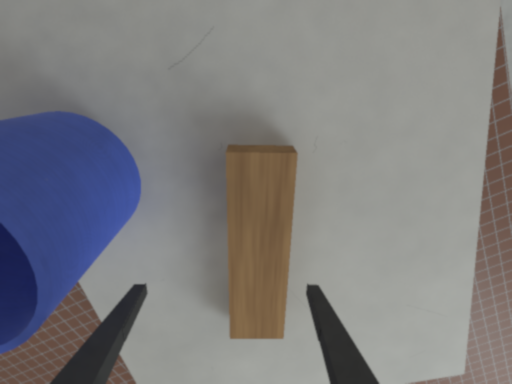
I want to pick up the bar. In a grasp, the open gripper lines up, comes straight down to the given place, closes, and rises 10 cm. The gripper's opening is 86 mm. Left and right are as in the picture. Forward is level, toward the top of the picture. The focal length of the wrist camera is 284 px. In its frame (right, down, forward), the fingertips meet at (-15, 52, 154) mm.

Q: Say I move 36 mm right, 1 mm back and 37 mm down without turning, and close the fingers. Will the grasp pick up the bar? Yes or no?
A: Yes

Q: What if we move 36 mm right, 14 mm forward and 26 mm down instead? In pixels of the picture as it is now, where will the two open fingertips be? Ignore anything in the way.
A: (218, 239) and (358, 240)

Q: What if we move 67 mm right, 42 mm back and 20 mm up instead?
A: (273, 375) and (431, 374)
